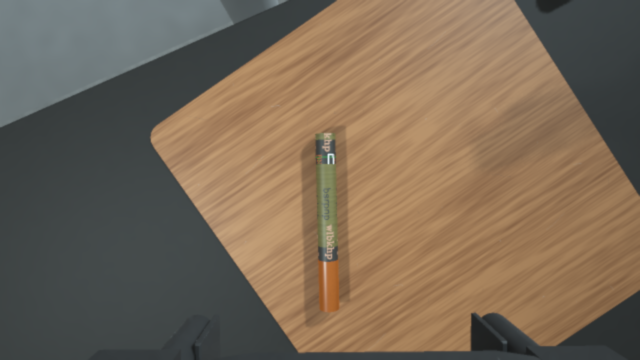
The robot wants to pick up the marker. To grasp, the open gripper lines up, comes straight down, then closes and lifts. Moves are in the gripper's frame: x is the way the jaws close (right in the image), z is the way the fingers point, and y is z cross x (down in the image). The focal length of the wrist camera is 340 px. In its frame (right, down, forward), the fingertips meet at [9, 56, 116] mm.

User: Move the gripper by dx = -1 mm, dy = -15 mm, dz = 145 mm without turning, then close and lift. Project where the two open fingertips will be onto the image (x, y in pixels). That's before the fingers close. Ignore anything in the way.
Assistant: [271, 224] and [382, 224]

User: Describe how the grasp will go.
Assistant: The fingers miss it, and close on air.

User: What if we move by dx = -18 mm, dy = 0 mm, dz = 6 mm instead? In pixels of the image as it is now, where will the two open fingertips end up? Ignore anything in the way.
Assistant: [175, 336] and [413, 334]

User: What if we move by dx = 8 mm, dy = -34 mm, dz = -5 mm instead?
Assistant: [239, 247] and [501, 246]

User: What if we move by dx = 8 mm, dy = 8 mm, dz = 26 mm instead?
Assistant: [257, 330] and [460, 329]

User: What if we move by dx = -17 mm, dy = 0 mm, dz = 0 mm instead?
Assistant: [169, 344] and [419, 342]

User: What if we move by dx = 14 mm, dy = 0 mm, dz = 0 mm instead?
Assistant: [262, 344] and [511, 342]
